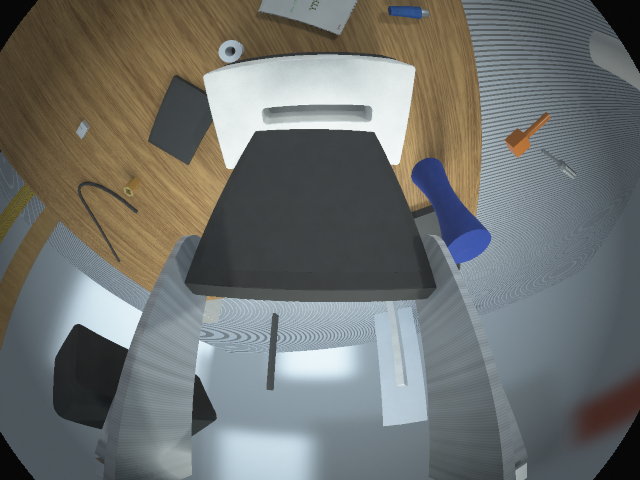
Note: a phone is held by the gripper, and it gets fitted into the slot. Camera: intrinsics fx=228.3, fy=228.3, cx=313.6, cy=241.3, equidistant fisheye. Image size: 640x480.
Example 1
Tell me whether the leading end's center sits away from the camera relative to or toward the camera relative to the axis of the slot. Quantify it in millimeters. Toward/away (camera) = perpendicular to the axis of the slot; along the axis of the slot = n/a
Away, 4 mm
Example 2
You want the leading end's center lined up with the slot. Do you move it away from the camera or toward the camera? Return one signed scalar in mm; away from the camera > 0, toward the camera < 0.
-4
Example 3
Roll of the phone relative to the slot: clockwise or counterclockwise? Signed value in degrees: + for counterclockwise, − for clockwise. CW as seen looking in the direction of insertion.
-2
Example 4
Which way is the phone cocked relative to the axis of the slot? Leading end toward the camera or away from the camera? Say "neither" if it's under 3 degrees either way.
neither
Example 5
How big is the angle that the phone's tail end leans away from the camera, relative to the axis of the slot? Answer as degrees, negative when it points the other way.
0
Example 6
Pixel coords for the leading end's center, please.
[314, 134]
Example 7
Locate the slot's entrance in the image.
[317, 113]
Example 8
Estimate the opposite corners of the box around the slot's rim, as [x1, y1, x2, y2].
[260, 105, 372, 124]
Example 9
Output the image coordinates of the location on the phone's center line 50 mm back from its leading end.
[312, 185]
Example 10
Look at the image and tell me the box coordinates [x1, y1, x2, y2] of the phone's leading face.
[254, 130, 375, 142]
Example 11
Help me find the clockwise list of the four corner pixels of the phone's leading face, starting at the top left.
[254, 130], [375, 131], [373, 142], [256, 141]
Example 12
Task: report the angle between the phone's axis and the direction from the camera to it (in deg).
23 degrees
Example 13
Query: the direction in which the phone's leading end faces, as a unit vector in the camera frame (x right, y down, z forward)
[0.02, -0.77, 0.64]
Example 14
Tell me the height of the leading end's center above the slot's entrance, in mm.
27 mm
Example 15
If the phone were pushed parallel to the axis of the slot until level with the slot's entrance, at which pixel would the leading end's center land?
[314, 119]
